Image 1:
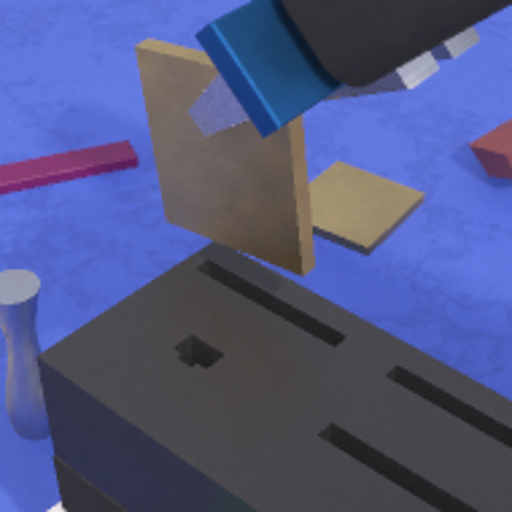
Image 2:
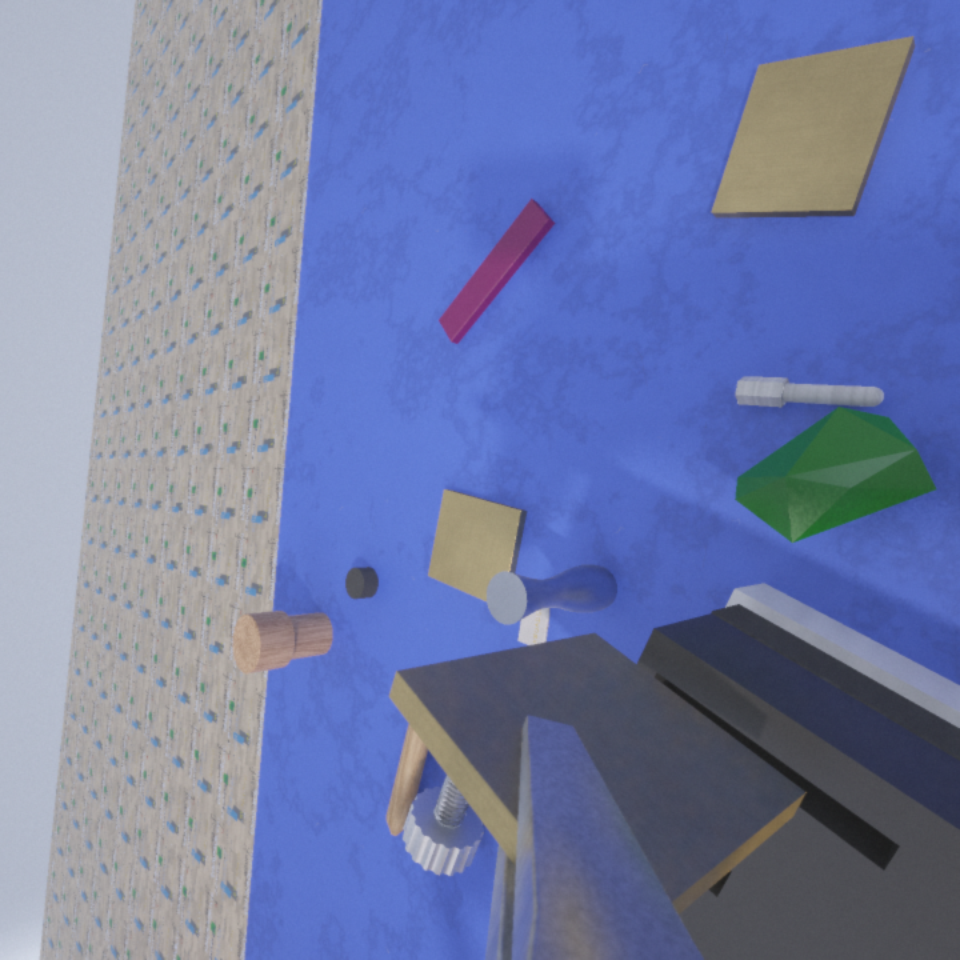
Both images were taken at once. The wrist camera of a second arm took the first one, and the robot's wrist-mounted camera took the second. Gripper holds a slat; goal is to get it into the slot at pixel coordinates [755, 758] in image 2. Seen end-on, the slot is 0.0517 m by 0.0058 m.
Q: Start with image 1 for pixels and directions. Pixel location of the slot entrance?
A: (268, 301)
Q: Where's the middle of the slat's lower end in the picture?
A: (237, 243)
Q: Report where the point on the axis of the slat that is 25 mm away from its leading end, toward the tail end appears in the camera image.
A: (227, 168)
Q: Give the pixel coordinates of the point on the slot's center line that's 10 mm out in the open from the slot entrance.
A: (269, 273)
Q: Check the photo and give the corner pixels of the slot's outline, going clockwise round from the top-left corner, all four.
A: (194, 268), (208, 259), (347, 336), (334, 347)
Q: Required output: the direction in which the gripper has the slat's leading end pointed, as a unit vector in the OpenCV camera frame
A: [0.08, 0.74, 0.67]
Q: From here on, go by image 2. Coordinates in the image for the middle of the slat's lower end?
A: (680, 710)
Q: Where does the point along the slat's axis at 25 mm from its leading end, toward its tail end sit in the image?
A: (609, 739)
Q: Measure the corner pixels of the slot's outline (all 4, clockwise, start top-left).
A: (656, 672), (900, 846), (884, 870), (647, 692)
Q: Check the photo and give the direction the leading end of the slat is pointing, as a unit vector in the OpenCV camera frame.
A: [0.75, 0.06, 0.66]
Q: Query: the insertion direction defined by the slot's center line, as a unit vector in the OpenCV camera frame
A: [0.67, 0.08, 0.74]
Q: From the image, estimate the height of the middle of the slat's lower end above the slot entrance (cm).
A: 1.09
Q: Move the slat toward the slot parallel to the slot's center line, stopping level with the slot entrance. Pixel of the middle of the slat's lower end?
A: (699, 700)
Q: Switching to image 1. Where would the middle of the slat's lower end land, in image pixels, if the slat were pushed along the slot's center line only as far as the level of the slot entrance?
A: (237, 274)
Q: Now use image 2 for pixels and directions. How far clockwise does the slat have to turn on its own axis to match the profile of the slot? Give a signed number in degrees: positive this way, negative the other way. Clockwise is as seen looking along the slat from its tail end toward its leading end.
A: 1
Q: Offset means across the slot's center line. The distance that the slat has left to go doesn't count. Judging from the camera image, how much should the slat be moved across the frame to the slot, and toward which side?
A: 11.5 mm toward the right
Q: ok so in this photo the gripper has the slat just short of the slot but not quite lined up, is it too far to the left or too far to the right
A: too far to the left
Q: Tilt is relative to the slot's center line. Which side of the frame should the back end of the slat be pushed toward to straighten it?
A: Right
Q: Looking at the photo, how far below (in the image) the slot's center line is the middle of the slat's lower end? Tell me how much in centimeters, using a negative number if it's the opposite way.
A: -0.99
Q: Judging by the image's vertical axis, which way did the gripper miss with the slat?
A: Up
